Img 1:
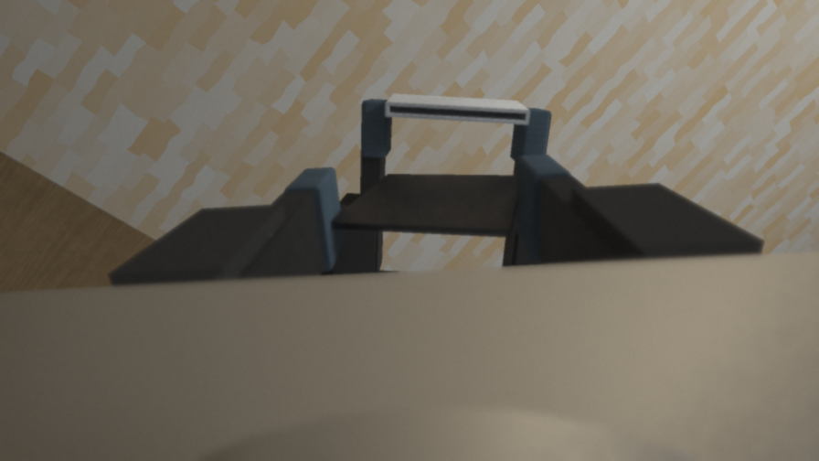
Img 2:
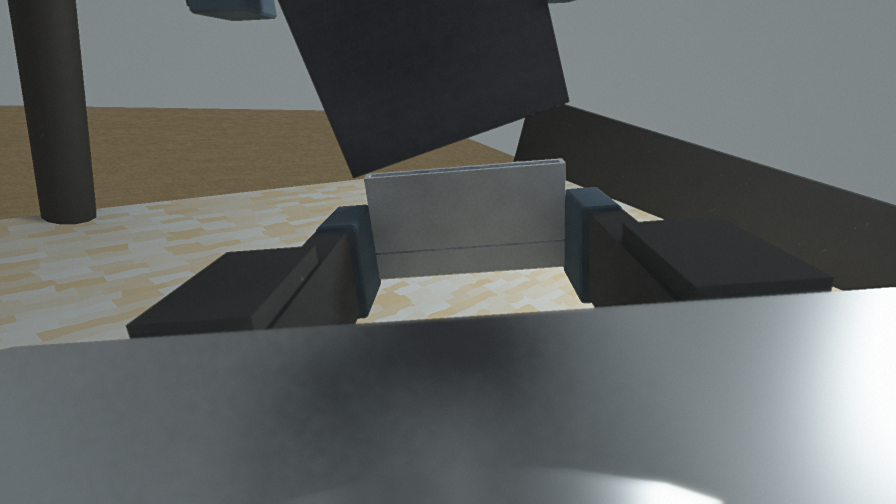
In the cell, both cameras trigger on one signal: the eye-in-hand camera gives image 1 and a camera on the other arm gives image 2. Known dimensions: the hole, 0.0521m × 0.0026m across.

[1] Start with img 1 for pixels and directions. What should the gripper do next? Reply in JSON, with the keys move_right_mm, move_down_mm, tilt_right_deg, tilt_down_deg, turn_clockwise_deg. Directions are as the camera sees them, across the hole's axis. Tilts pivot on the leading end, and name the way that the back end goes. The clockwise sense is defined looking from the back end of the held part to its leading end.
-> {"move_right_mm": 1.2, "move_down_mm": -21.7, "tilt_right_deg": 13, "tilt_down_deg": -1, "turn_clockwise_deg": 7}
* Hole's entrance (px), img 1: (457, 113)
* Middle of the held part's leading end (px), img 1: (453, 177)
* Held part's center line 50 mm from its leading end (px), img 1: (417, 225)
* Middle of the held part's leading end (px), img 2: (460, 139)
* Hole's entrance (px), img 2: (463, 168)
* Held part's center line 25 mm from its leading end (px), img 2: (423, 25)
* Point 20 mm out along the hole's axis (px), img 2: (458, 93)
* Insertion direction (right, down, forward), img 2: [0.08, 0.91, 0.40]
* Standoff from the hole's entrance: 12.0 mm
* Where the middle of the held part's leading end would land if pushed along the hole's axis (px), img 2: (464, 190)
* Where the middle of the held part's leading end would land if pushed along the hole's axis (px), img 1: (452, 169)
